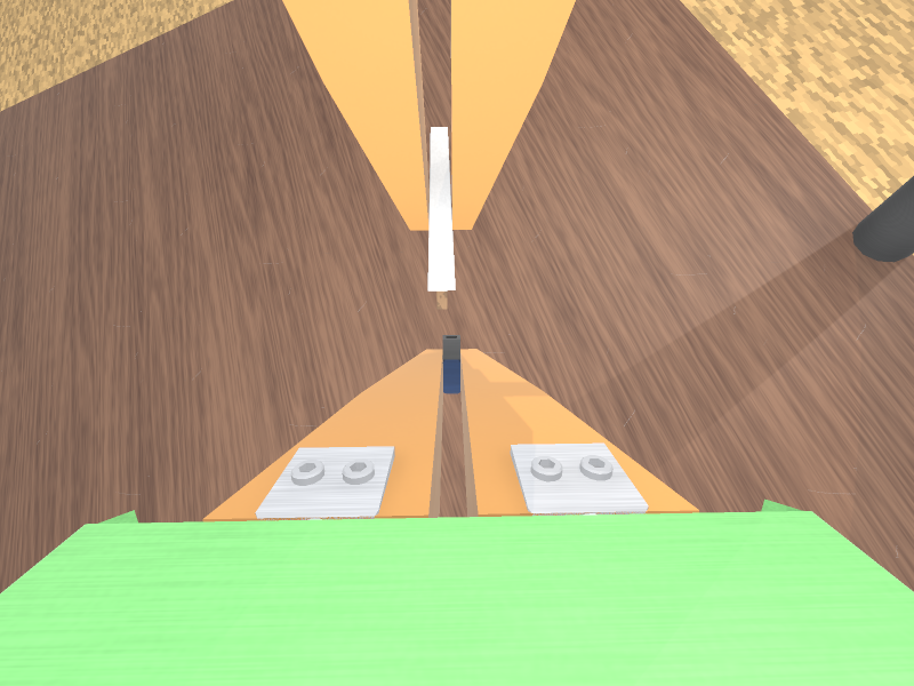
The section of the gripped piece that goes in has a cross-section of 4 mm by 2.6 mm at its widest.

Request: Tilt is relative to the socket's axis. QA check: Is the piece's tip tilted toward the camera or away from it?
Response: The tip is tilted 3° toward the camera.
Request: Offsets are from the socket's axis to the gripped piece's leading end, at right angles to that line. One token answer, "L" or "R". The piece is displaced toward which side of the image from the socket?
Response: L
